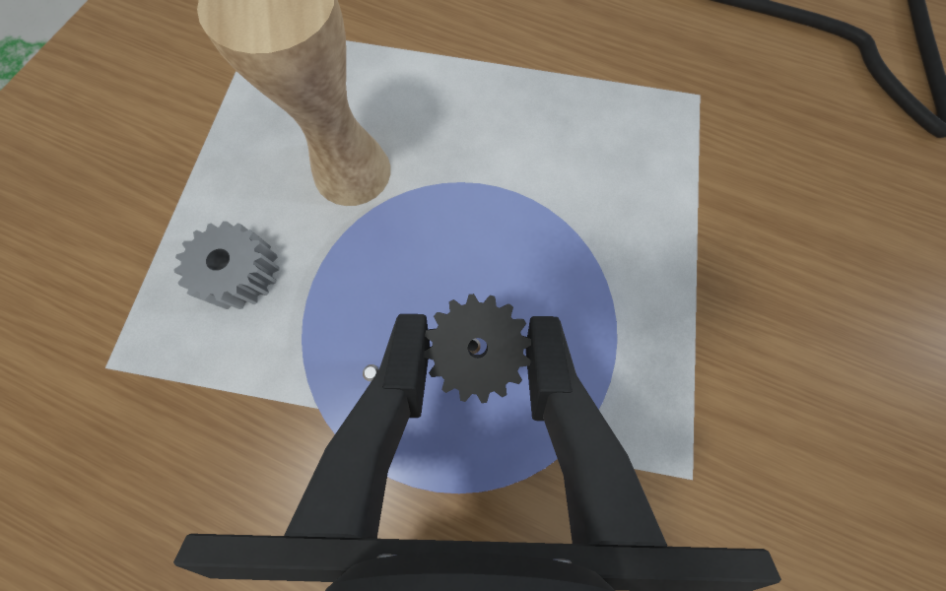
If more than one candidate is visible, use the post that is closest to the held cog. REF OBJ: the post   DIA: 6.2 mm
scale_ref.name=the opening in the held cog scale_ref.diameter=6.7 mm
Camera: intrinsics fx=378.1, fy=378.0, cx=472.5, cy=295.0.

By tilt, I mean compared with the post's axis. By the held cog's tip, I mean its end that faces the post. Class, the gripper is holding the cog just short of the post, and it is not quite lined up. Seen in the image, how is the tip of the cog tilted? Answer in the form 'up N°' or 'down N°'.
up 13°
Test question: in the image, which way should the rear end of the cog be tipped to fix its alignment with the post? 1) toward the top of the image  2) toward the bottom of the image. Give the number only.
1
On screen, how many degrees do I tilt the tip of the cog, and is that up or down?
13°, down
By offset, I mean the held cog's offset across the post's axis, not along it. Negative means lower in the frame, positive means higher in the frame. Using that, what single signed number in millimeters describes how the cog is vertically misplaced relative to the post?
-0.8 mm
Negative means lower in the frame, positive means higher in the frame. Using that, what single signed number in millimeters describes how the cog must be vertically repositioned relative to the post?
+0.8 mm
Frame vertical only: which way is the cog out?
Toward the bottom
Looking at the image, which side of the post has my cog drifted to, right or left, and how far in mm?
Right, 1.7 mm
